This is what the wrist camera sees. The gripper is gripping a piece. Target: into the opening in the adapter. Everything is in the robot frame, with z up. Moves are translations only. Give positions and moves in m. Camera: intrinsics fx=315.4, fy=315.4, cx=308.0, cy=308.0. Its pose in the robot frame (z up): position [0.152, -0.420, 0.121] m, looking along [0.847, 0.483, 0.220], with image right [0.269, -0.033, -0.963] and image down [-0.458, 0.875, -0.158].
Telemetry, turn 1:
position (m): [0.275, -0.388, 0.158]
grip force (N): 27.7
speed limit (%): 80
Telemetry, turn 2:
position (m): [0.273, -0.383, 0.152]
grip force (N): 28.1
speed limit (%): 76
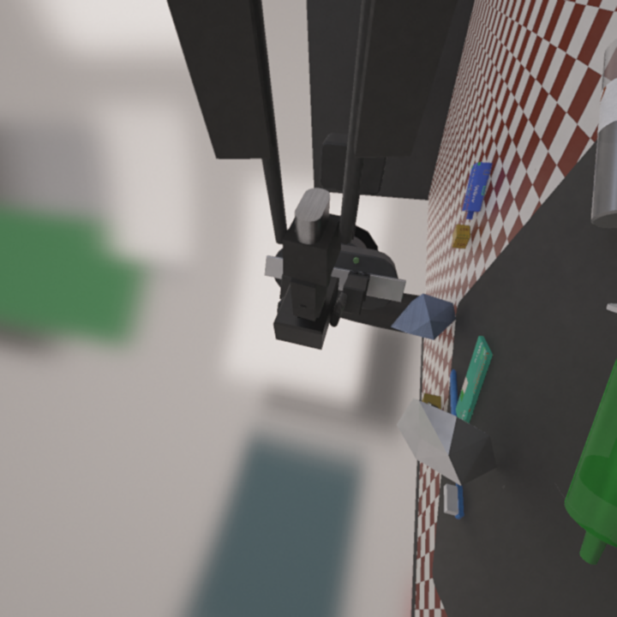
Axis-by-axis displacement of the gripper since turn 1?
[-0.002, 0.005, -0.006]
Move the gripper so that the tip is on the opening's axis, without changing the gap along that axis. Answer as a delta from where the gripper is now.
[0.000, 0.000, 0.000]
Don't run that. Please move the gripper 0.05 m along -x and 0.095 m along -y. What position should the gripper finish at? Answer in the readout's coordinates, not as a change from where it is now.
[0.223, -0.478, 0.152]
